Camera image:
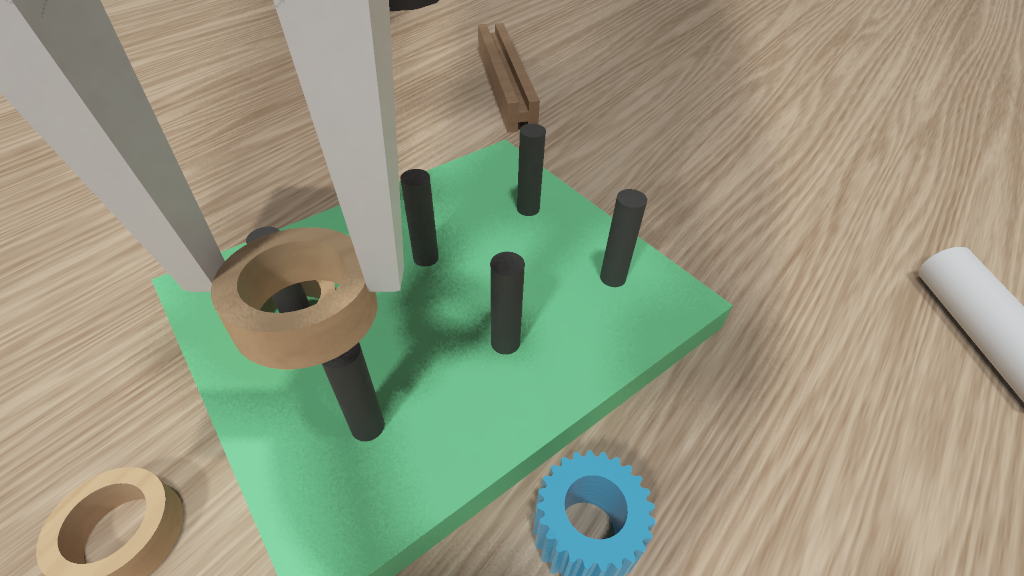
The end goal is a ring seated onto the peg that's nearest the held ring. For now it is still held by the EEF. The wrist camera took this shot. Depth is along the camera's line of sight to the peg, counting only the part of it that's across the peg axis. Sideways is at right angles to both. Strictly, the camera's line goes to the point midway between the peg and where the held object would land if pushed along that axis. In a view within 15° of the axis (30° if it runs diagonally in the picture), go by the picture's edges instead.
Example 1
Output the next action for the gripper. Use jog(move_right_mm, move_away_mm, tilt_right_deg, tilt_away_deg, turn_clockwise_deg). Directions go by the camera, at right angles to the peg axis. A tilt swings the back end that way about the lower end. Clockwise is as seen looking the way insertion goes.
jog(3.1, 1.7, -2, -1, 0)
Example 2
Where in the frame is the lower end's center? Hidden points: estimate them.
[306, 313]
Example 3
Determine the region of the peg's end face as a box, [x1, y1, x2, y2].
[318, 335, 360, 368]
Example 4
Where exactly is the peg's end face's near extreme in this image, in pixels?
[346, 366]
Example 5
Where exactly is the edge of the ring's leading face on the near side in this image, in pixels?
[325, 363]
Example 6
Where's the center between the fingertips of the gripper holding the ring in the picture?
[298, 282]
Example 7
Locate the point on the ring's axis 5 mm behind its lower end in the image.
[299, 294]
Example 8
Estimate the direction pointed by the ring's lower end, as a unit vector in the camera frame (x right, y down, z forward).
[-0.03, 0.70, 0.71]
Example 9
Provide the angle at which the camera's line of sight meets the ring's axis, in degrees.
45
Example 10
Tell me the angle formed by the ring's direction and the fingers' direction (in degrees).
3
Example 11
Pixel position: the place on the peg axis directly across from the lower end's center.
[321, 301]
